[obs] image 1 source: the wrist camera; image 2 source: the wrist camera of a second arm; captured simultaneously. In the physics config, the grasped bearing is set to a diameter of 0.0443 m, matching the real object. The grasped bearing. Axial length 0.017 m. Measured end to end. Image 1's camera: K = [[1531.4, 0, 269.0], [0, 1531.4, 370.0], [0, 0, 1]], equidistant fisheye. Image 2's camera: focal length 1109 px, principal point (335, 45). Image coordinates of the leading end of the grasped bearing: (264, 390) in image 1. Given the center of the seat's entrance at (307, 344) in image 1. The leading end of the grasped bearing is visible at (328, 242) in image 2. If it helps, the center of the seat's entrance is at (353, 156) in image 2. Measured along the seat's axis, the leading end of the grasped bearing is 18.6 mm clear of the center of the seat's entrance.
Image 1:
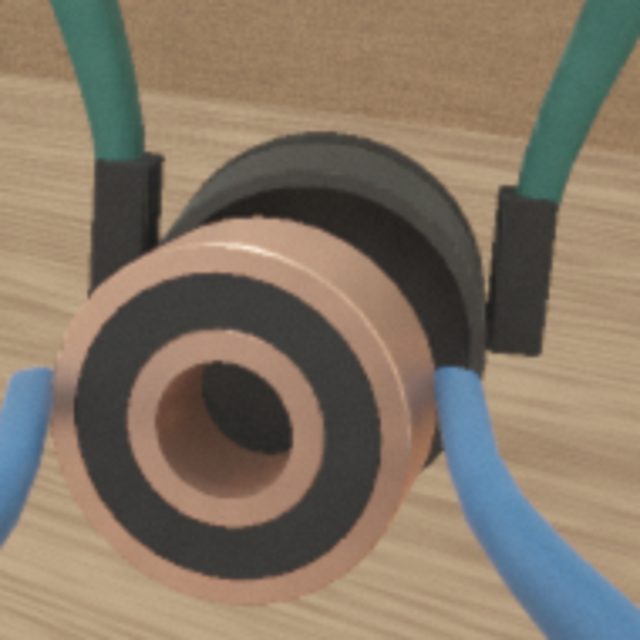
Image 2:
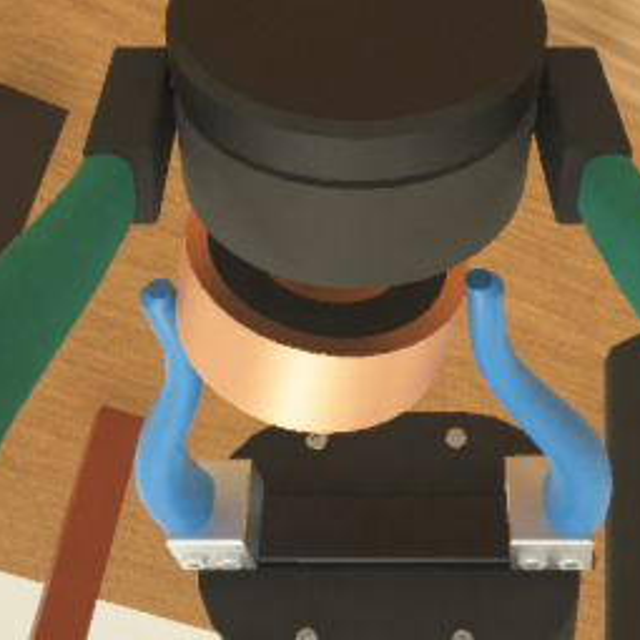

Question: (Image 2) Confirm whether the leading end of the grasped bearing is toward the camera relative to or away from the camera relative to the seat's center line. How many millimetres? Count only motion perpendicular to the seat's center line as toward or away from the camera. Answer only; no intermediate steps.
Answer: Away, 0.2 mm
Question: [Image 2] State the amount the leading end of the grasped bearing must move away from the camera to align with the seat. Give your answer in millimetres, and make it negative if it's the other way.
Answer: -0.2
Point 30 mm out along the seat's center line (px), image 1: (284, 426)
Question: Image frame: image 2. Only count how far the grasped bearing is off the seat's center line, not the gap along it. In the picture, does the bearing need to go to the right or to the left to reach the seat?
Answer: It needs to go to the right.
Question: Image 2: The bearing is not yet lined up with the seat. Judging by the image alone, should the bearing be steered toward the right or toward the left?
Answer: Toward the right
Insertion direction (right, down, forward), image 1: [0.12, -0.34, 0.93]
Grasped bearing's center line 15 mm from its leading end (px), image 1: (228, 425)
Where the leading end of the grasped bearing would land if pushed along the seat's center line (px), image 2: (328, 155)
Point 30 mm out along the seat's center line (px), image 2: (351, 291)
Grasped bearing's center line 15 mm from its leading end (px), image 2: (313, 308)
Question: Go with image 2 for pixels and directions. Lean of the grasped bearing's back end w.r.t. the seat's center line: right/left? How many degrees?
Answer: Left, 10°
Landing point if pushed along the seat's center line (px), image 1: (281, 343)
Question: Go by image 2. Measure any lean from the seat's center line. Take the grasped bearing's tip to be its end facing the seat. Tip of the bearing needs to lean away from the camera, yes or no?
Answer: No
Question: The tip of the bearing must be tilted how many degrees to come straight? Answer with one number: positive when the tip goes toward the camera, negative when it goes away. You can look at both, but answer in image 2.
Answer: +4°
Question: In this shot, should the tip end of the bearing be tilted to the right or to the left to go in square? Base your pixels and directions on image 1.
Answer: It should be tilted to the left.
